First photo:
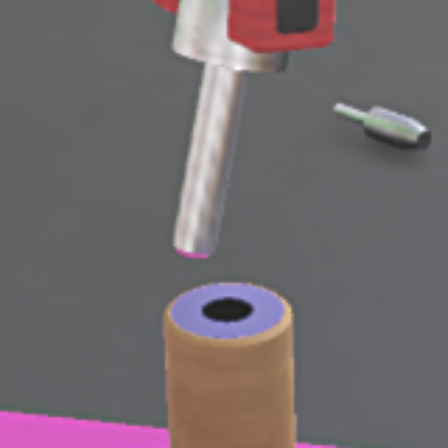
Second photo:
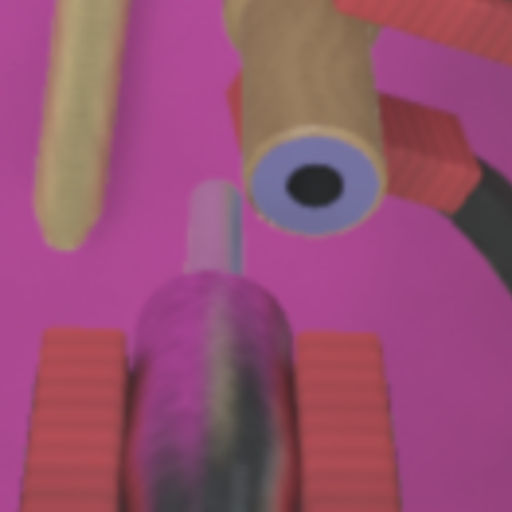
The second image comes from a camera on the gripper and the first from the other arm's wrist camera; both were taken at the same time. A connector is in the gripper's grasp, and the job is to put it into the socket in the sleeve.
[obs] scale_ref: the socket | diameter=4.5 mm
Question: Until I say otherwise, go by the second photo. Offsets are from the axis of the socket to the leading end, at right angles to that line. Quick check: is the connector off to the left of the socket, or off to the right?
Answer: It's off to the left.

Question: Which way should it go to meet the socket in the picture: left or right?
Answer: Right

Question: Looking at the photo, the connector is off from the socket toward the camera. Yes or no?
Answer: Yes

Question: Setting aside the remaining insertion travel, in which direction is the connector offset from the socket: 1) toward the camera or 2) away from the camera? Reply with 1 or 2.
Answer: 1

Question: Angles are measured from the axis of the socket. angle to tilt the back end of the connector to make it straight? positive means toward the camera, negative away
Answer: -14°

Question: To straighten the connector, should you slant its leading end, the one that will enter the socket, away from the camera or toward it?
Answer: toward
